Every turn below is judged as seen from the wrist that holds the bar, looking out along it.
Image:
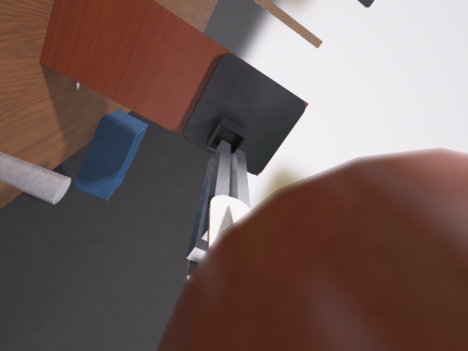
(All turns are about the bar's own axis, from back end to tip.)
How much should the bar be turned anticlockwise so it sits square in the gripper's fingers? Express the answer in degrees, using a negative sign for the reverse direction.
11
